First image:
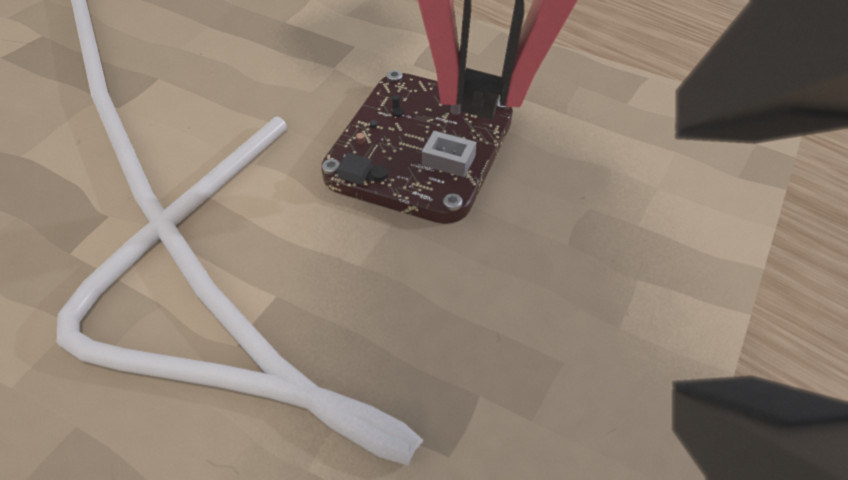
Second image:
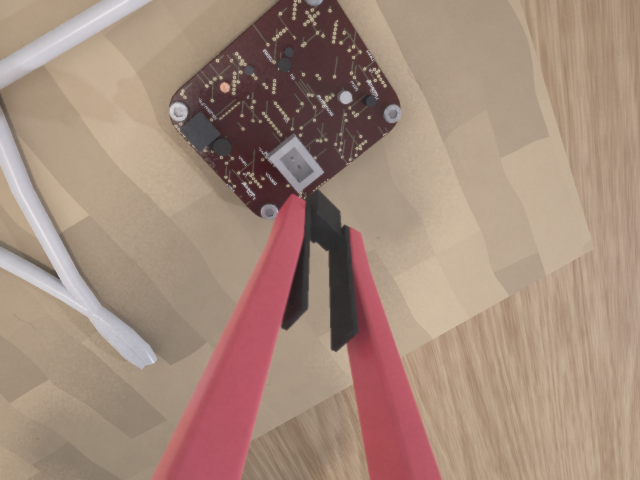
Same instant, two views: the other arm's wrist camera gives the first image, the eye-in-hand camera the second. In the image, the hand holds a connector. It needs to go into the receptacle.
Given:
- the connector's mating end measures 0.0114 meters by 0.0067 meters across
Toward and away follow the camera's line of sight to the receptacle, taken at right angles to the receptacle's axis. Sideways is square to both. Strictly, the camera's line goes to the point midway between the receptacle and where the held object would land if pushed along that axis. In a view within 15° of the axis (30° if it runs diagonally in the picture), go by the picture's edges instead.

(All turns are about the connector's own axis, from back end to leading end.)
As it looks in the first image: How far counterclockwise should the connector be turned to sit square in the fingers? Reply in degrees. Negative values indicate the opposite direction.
+15.0
